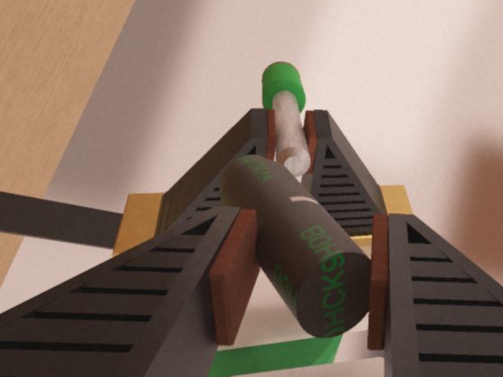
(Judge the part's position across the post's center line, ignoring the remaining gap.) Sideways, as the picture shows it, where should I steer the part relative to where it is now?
Further right

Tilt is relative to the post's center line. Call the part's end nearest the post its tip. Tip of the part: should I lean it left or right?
Right.

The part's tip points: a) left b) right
a

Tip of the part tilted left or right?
Left

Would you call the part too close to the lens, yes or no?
Yes

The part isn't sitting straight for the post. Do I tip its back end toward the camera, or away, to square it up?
Away

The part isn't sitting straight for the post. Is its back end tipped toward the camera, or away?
Toward

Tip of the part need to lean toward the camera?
Yes
